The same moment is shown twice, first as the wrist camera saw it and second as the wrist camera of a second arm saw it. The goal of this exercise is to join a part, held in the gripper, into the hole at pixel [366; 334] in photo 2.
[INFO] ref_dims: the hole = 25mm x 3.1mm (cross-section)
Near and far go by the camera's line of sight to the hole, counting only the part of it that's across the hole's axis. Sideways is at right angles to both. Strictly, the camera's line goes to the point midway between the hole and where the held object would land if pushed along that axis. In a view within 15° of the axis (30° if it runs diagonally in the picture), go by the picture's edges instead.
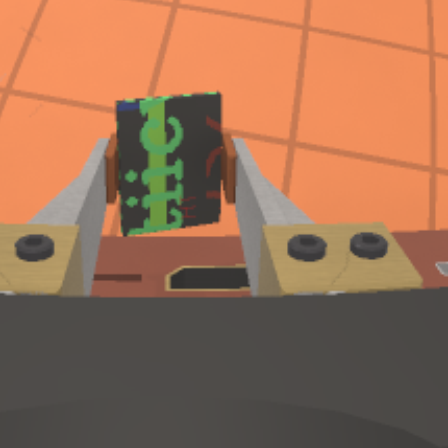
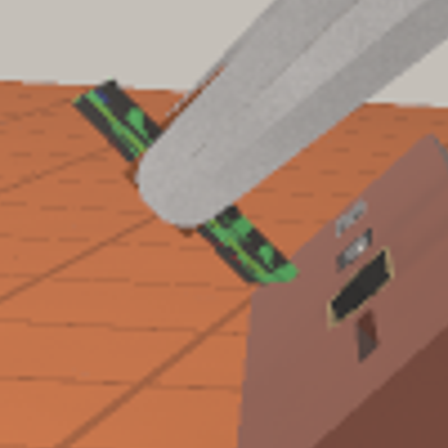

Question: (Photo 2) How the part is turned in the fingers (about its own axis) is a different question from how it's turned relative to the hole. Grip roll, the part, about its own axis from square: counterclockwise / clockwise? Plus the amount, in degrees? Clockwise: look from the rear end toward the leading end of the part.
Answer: 17° counterclockwise
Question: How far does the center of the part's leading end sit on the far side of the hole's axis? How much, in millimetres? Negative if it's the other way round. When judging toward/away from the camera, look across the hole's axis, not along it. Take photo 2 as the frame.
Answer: +20.2
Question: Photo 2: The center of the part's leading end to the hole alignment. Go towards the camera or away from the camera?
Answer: towards
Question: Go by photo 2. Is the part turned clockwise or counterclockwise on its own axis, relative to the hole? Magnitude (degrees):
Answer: 17° counterclockwise
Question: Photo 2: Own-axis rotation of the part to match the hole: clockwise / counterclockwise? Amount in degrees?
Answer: 17° clockwise
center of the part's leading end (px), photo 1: [171, 228]
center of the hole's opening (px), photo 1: [88, 277]
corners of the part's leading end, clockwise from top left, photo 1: [121, 233], [217, 219], [220, 222], [123, 237]
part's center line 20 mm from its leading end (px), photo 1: [170, 148]
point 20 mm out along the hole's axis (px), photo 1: [84, 199]
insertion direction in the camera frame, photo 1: [0.00, 0.96, 0.29]
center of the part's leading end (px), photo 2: [272, 278]
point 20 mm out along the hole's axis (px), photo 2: [249, 215]
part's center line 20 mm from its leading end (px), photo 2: [161, 163]
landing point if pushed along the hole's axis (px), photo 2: [328, 334]
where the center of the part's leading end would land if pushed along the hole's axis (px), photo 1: [171, 265]
